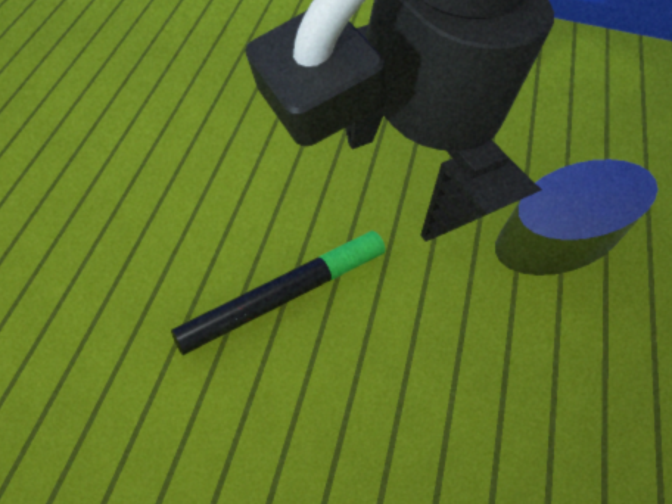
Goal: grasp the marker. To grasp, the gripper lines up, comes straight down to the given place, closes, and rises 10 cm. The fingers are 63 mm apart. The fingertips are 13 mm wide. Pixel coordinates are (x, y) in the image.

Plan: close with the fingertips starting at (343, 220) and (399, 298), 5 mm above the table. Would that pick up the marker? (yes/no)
yes
